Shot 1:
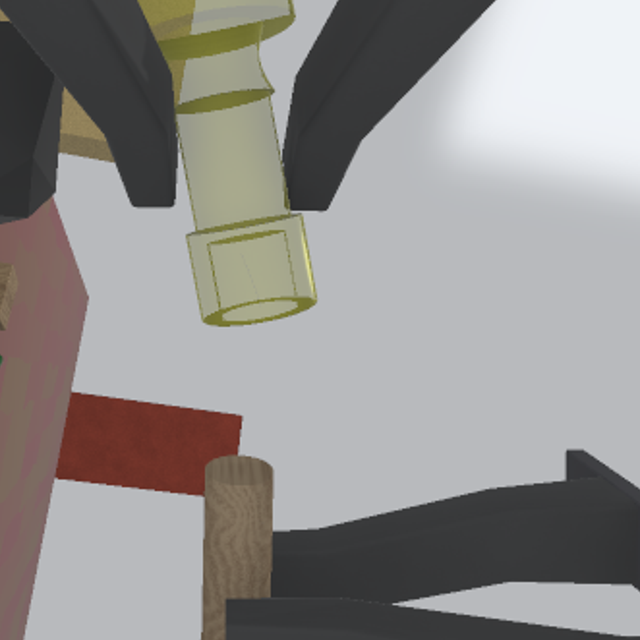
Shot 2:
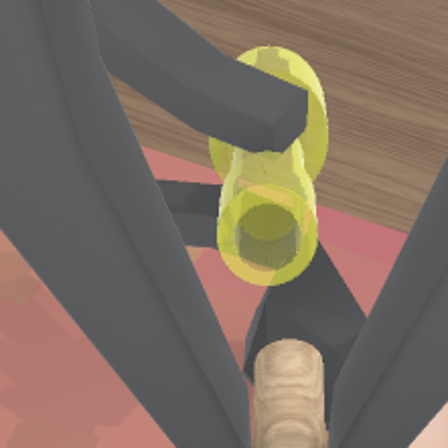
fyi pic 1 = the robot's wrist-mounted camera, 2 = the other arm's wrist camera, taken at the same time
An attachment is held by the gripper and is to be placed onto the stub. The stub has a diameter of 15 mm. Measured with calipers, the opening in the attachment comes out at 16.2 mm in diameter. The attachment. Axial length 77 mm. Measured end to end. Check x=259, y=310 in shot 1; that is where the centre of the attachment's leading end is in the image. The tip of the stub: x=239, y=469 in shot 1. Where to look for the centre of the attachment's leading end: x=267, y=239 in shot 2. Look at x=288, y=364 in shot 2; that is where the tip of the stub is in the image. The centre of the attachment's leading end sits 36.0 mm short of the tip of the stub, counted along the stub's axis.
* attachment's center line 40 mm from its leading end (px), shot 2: x=268, y=166
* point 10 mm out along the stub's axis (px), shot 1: x=240, y=424

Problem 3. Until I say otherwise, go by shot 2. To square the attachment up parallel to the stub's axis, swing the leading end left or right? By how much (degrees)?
0 degrees
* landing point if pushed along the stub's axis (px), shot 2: x=265, y=354
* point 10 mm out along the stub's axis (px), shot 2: x=288, y=330
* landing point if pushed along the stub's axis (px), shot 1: x=255, y=480
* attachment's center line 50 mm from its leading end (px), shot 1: x=215, y=69

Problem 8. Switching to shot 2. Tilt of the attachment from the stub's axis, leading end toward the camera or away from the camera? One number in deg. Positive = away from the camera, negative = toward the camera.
-12

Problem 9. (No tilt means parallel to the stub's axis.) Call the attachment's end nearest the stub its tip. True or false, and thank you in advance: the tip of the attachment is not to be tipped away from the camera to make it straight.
False

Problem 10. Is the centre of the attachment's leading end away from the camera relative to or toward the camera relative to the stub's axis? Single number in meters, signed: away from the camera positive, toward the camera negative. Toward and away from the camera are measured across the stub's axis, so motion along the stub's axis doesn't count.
-0.003
